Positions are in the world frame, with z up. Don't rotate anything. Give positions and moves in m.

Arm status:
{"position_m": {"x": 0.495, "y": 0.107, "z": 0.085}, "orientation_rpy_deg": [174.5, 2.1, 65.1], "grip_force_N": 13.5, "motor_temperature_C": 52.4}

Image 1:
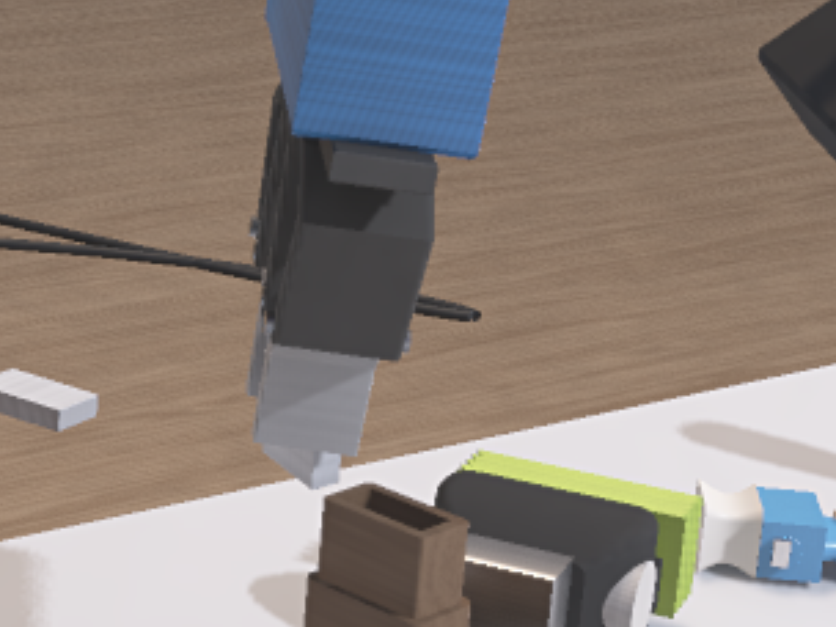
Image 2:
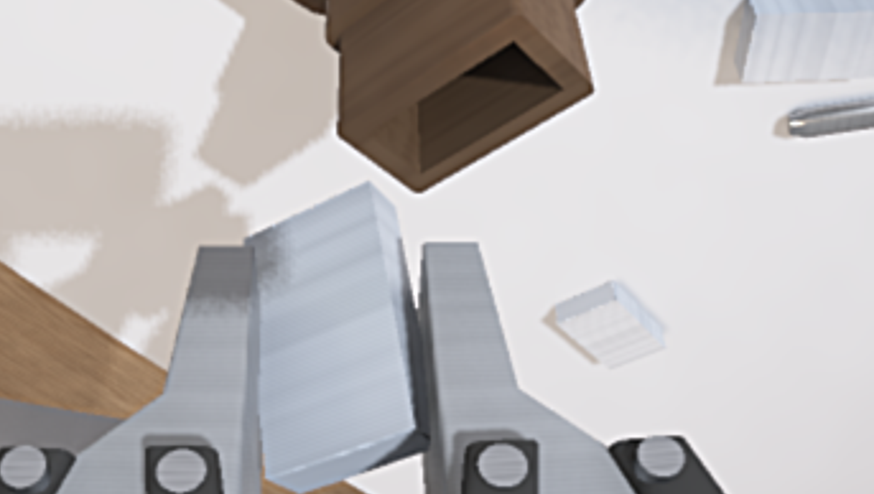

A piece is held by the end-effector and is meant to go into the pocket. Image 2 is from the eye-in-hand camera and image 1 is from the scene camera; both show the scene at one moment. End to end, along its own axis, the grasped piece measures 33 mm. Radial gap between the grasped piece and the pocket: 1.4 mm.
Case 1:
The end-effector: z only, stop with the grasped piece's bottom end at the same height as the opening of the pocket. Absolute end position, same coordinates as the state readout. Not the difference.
{"x": 0.495, "y": 0.107, "z": 0.084}
